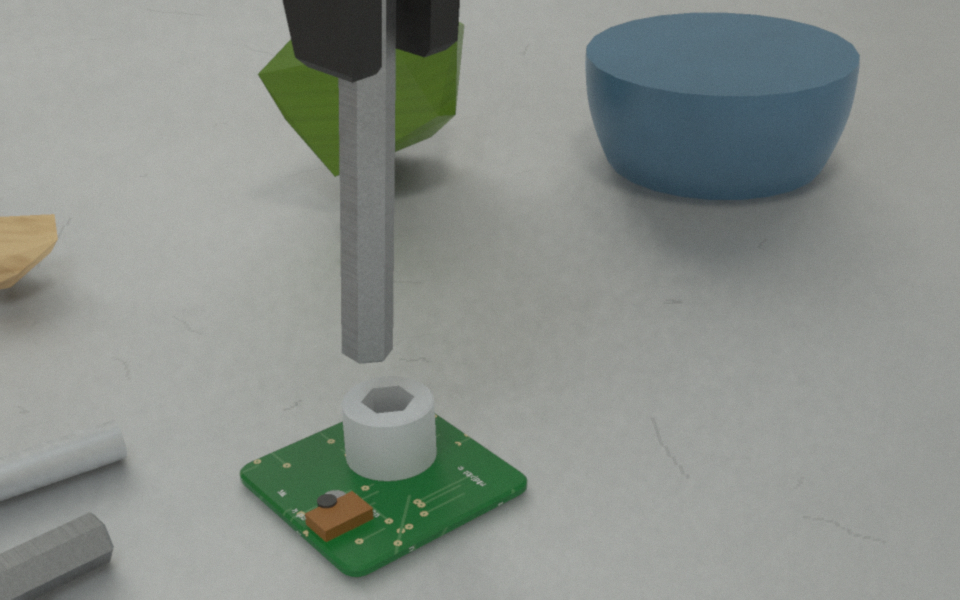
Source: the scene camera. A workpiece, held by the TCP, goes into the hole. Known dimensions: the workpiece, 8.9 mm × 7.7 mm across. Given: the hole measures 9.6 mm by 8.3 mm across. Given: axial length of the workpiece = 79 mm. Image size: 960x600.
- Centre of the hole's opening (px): (387,399)
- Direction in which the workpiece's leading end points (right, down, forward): [-0.04, 0.90, 0.44]
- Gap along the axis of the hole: 10.5 mm
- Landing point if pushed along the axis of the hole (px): (371,405)
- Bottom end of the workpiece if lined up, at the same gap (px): (384,347)
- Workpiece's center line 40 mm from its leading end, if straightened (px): (351,133)
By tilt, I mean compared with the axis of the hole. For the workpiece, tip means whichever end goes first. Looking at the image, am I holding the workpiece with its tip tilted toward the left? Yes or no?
Yes
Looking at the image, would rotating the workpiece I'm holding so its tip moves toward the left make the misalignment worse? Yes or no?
Yes
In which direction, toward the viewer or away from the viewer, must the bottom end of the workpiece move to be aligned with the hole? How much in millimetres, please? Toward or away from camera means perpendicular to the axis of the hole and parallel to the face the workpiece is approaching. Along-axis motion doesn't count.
Away, 1.5 mm
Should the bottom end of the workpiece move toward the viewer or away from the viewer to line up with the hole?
Away
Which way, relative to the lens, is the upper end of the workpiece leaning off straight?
Away from the lens
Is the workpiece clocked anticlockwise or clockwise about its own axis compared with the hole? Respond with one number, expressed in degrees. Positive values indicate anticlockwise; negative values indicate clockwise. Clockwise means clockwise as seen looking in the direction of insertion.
5
